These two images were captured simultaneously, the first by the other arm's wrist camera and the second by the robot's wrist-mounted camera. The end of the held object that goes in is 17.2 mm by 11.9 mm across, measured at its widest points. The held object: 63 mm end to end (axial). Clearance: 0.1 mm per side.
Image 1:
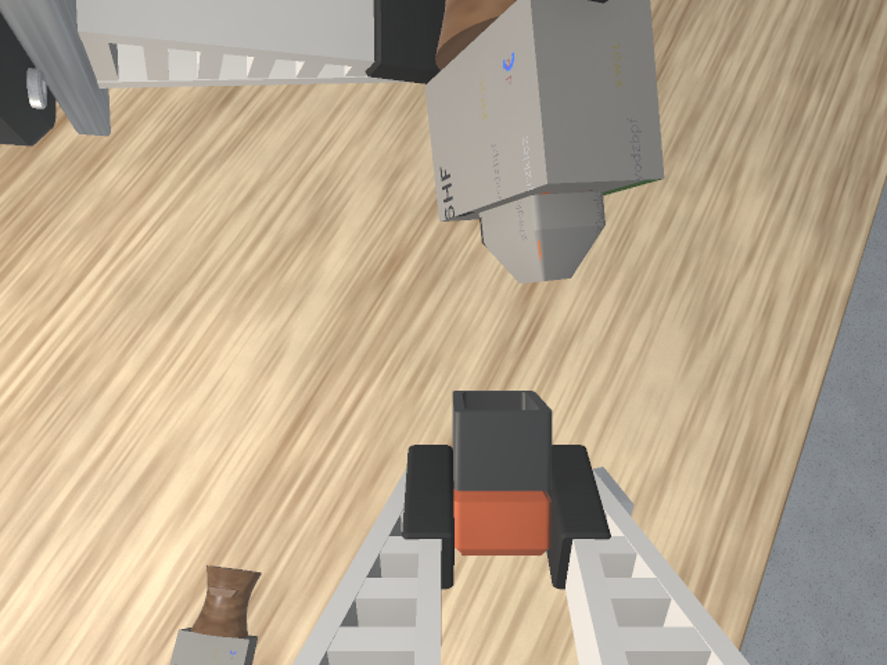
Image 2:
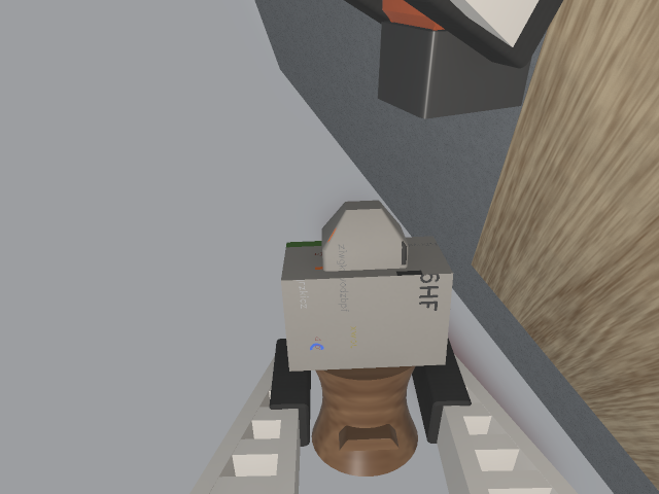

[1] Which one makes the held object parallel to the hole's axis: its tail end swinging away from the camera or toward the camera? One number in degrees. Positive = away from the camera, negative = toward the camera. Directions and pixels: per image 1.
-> 1
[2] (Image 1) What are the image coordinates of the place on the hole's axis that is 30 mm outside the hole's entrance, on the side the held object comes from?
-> [499, 226]
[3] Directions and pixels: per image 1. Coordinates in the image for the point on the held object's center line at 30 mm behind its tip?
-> [525, 77]
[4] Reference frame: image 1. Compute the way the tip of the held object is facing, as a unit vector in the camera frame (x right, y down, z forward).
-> [0.11, 0.99, 0.07]
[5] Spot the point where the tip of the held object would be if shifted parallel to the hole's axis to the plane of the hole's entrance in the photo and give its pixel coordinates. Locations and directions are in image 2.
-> [367, 101]
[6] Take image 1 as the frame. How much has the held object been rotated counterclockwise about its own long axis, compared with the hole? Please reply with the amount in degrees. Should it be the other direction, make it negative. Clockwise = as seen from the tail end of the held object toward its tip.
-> 23
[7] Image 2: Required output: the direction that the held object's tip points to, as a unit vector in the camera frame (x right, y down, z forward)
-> [-0.04, -0.90, -0.43]
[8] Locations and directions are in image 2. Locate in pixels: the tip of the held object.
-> [362, 205]
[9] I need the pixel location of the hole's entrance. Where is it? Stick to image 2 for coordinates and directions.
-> [447, 101]
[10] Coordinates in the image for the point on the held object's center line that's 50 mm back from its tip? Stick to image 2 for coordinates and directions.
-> [364, 394]
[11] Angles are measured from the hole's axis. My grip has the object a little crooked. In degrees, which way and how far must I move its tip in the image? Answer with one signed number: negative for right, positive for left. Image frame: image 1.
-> 6°
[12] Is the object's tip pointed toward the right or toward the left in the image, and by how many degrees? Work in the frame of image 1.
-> Toward the right, 6°
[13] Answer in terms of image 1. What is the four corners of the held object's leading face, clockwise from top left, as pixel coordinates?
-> [518, 283], [545, 280], [572, 278], [543, 281]
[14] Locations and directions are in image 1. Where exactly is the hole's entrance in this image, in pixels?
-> [498, 400]
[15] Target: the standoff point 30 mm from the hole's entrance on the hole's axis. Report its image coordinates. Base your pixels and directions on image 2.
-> [429, 244]
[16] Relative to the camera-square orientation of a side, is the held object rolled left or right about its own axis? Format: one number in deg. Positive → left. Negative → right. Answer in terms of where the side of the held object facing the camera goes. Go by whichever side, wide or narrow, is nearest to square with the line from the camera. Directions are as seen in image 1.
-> -32
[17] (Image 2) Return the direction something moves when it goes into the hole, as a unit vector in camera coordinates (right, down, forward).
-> [0.00, -0.86, -0.52]
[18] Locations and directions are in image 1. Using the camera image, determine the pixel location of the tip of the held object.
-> [544, 281]
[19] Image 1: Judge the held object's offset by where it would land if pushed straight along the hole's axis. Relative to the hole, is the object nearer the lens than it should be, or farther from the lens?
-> Nearer
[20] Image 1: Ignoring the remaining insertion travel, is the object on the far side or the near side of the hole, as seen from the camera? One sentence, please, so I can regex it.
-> It is on the near side.
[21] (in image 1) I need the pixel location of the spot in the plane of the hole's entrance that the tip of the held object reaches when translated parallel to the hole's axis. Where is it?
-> [543, 415]
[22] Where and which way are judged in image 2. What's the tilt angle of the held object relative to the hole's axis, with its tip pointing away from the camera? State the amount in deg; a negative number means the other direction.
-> 5
